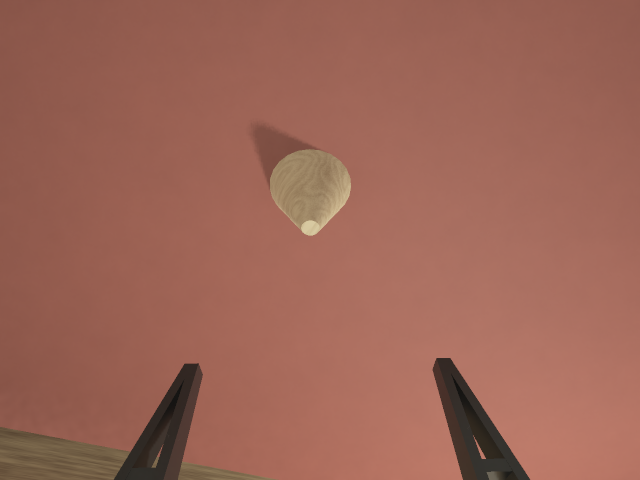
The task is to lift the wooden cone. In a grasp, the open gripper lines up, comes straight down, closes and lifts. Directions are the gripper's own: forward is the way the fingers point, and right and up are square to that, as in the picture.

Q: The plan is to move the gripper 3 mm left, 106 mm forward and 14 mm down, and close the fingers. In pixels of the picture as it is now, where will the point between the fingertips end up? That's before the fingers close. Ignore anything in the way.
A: [309, 208]

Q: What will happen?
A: It's held firmly, and lifts cleanly.
